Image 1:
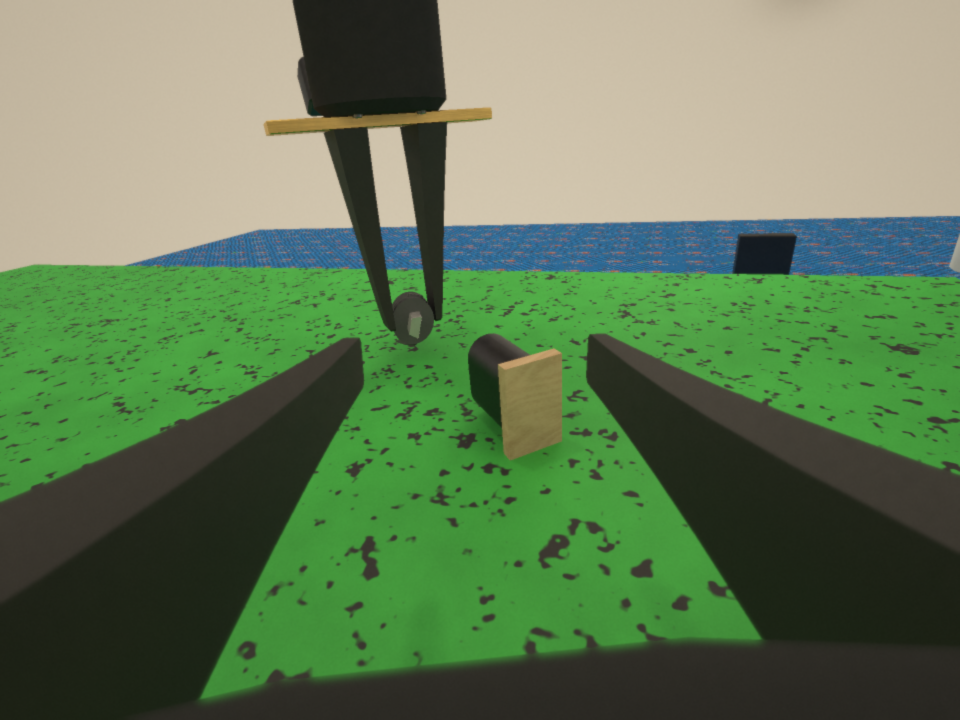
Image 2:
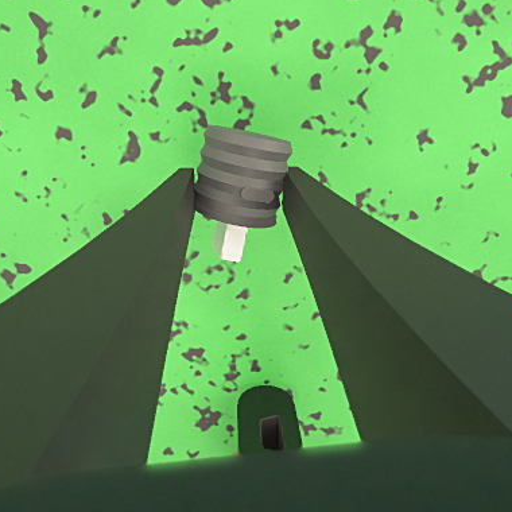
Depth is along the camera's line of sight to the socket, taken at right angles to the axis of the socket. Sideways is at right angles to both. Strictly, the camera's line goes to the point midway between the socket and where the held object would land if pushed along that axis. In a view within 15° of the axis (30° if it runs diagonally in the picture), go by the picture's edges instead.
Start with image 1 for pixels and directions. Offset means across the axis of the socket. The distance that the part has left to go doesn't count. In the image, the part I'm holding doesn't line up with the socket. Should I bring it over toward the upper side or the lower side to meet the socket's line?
upper
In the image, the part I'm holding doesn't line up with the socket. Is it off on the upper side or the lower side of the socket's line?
lower
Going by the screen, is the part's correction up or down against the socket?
The correction is up on the screen.
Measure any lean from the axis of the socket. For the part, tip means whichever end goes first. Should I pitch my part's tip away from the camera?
Yes.
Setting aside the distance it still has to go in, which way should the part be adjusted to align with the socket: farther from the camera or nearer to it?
Farther
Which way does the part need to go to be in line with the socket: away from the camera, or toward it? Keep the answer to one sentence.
It needs to go away from the camera.
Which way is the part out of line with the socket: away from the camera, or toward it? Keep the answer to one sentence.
It is out of line toward the camera.
